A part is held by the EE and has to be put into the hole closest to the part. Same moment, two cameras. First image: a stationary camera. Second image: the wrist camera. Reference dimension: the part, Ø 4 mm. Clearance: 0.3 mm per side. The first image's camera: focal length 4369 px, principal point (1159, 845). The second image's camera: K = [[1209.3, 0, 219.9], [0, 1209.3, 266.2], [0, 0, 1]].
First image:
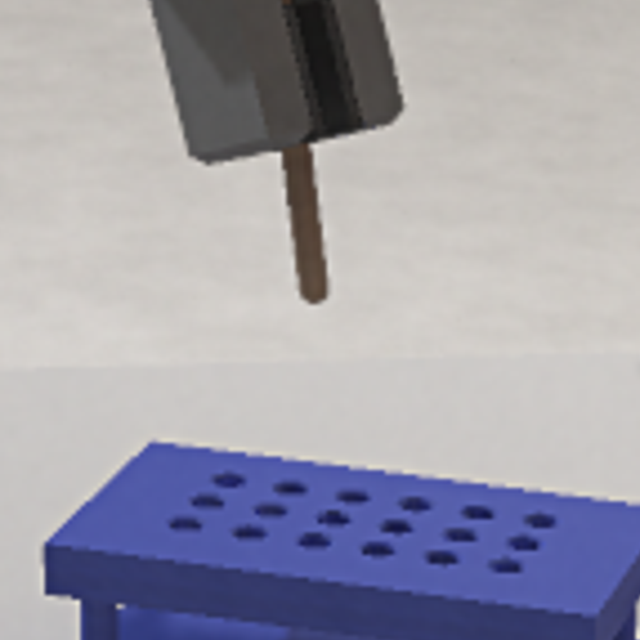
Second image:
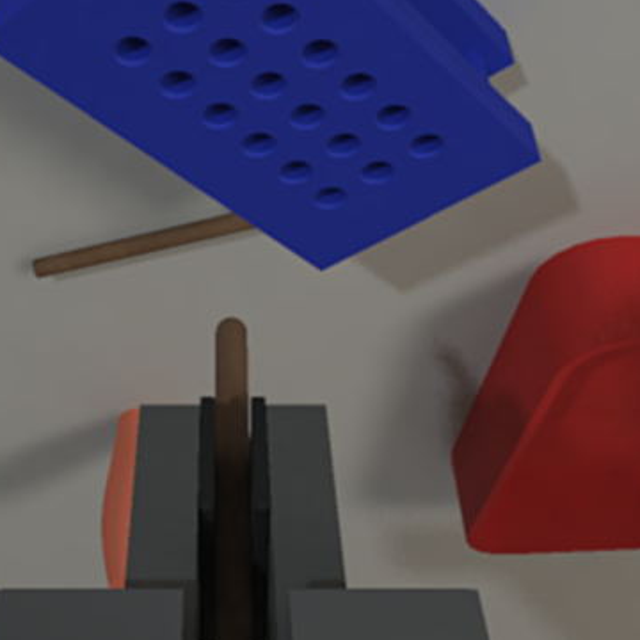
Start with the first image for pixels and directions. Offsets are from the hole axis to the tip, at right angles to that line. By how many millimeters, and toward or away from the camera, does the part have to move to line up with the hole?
1.1 mm away from the camera.
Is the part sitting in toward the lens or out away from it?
in
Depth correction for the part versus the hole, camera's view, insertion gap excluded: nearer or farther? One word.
farther
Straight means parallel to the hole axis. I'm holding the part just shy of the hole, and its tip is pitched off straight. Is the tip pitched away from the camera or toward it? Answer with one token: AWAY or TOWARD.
TOWARD
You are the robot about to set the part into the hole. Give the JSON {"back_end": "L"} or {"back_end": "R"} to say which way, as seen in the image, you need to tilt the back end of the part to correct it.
{"back_end": "R"}
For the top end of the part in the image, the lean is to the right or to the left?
left
